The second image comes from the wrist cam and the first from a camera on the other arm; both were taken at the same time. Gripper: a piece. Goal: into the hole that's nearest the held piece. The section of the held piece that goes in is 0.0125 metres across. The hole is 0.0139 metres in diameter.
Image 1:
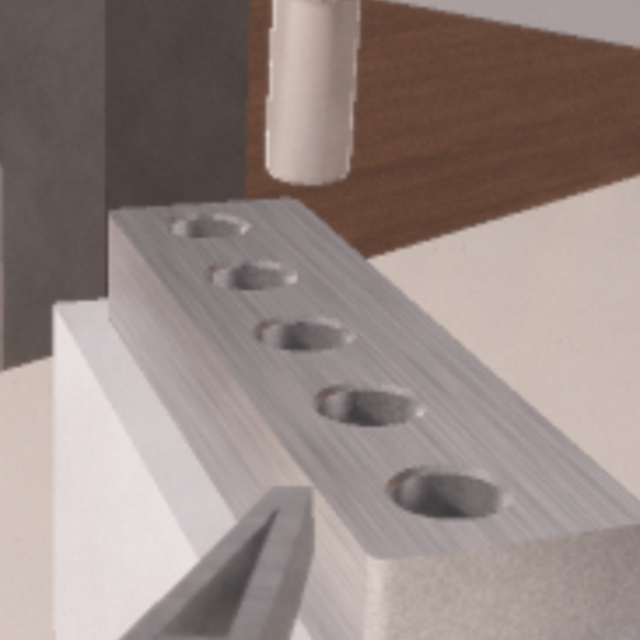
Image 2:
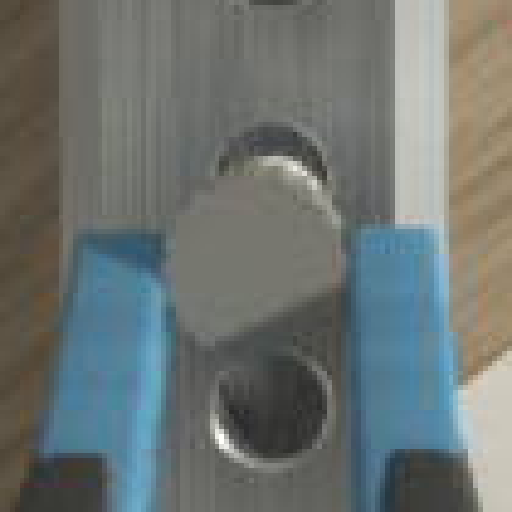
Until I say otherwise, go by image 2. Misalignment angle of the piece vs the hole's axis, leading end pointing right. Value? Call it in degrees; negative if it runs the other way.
0
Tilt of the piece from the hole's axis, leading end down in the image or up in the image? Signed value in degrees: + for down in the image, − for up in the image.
+4
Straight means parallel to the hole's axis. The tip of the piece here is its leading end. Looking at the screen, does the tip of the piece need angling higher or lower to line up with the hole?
Higher
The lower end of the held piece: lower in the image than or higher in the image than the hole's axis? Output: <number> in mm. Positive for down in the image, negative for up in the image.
-1
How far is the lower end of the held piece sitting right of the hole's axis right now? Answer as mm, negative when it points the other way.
0
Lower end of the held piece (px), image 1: (307, 172)
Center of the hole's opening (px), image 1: (304, 332)
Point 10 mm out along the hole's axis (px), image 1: (306, 270)
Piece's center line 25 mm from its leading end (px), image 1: (316, 7)
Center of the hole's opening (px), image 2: (271, 180)
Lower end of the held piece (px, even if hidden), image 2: (269, 212)
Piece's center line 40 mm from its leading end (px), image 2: (254, 266)
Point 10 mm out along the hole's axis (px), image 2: (269, 193)
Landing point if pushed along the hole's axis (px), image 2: (275, 176)
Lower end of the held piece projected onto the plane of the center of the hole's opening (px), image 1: (302, 334)
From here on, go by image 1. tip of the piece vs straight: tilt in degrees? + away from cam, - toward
+4°
